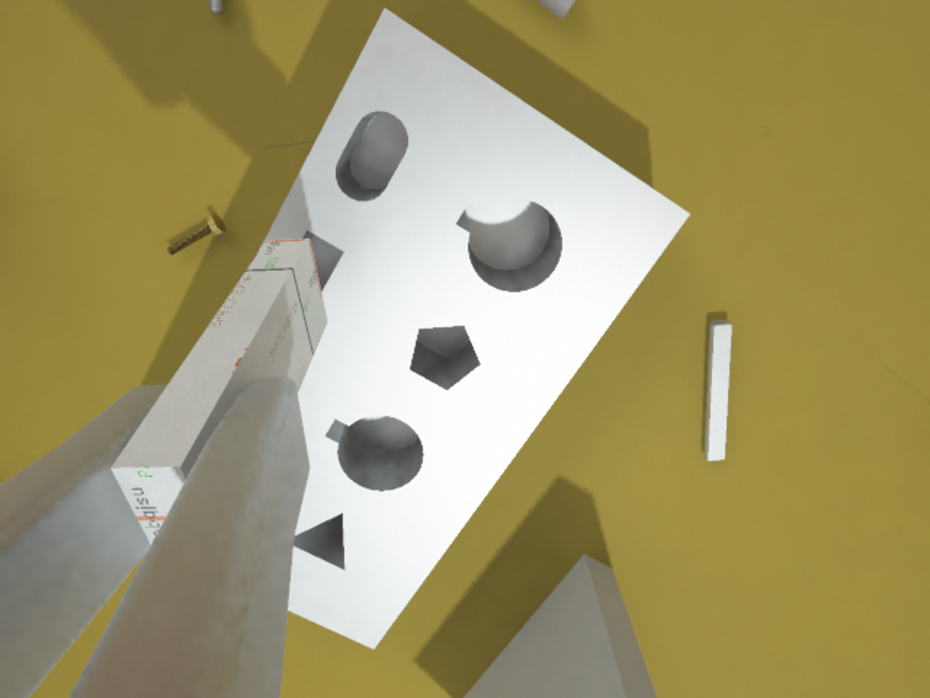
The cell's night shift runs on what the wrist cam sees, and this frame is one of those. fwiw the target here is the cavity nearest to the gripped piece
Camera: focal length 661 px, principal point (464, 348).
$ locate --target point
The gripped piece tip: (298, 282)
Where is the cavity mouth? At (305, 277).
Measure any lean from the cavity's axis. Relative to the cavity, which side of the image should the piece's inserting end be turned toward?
Left
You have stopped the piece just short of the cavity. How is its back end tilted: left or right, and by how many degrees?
Left, 4°
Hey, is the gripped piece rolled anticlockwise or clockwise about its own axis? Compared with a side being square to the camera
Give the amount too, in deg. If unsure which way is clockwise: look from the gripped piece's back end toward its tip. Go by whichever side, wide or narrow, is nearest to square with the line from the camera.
35° anticlockwise
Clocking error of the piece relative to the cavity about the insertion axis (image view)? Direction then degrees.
CCW 36 deg
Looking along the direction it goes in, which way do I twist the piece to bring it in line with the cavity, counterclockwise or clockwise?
Twist it 36° clockwise.
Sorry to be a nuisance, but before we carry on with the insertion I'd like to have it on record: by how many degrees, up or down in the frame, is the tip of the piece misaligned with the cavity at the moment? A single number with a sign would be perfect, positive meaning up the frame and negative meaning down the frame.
+14°
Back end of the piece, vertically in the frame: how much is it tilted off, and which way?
14°, down
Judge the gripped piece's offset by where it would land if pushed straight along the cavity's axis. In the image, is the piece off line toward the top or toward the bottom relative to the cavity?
Toward the top
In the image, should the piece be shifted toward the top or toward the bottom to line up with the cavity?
Toward the bottom
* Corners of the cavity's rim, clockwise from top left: (306, 230), (344, 251), (304, 322), (267, 302)
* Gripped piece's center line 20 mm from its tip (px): (277, 322)
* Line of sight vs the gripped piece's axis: 33°
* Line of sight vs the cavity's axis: 19°
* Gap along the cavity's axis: 23 mm
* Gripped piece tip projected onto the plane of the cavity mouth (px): (315, 262)
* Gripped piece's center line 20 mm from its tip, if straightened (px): (280, 303)
